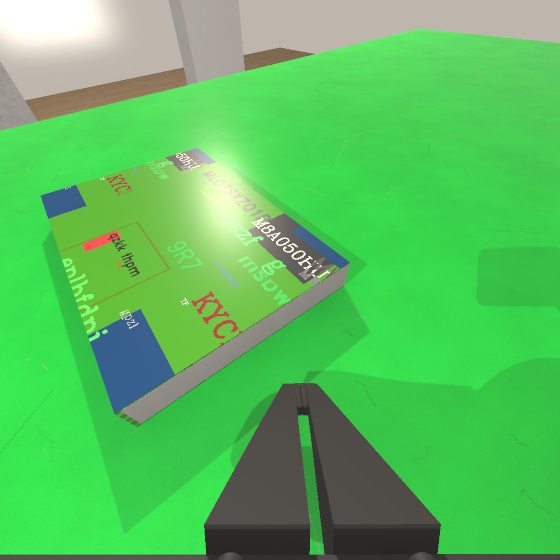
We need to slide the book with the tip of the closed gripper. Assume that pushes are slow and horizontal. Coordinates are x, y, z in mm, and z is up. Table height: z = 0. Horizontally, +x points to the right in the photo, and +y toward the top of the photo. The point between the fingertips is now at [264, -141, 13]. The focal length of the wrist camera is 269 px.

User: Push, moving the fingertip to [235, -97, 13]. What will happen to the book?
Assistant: It slides along with almost no turn.

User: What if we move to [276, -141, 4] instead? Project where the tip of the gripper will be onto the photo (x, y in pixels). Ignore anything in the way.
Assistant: [323, 393]
